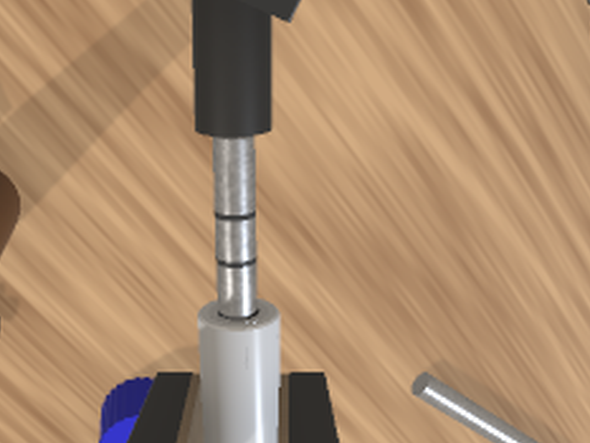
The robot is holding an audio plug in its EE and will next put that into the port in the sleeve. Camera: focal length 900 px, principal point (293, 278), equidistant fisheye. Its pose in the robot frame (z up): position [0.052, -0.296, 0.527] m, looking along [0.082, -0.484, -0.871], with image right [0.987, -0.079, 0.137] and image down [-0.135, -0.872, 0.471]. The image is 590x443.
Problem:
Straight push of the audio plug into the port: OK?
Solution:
Not yet. Move the audio plug 1 mm away from the camera. Then guide it straight in.
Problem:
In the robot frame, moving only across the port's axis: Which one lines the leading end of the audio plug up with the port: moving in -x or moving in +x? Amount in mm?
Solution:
0 mm
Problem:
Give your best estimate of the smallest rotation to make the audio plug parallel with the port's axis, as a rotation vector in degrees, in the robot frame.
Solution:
[0, 0, 0]
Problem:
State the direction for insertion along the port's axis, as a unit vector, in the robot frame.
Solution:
[-0.09, -0.99, 0.11]
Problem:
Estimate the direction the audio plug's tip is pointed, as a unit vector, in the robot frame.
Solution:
[-0.09, -0.99, 0.11]
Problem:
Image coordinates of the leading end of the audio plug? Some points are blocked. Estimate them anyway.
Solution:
(237, 313)
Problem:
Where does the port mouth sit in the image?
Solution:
(238, 311)
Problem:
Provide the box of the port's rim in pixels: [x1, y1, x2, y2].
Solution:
[217, 303, 259, 320]
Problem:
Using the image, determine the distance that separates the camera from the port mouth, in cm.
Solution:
14.5 cm
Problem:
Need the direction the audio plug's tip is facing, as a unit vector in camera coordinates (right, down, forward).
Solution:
[0.00, 0.93, 0.37]
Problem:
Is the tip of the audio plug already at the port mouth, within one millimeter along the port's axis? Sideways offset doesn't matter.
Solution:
Yes
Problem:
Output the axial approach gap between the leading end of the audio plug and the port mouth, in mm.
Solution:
0
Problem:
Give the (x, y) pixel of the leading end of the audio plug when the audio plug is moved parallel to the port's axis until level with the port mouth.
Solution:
(237, 314)
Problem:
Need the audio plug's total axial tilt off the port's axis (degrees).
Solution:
0.0
